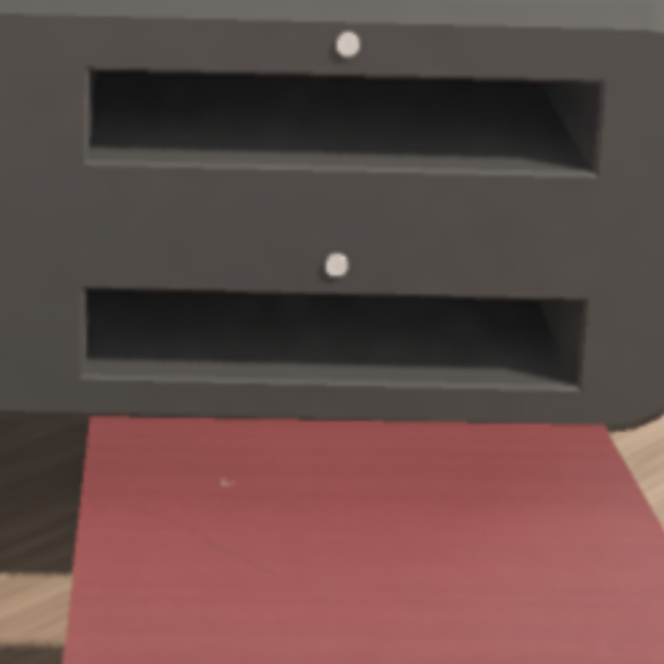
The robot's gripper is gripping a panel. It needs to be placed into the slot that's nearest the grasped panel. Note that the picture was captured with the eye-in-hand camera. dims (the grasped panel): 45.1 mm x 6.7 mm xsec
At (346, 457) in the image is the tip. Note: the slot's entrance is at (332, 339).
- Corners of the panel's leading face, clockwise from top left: (90, 416), (603, 424), (600, 497), (89, 489)
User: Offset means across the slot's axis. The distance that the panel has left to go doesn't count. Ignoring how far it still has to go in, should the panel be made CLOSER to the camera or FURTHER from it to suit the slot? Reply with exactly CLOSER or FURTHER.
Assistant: CLOSER
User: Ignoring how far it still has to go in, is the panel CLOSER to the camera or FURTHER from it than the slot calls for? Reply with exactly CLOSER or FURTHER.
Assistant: FURTHER
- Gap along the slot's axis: 14.8 mm
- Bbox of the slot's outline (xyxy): [83, 289, 584, 387]
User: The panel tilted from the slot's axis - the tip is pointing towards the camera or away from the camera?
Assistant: Away
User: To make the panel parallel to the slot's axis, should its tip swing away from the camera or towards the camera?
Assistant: Towards
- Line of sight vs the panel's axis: 22°
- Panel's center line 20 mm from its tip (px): (367, 555)
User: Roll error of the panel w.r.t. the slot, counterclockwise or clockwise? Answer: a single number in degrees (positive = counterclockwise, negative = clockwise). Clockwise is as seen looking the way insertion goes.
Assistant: 1
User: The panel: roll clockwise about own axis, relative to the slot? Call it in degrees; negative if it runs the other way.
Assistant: -1
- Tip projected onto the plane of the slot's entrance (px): (331, 381)
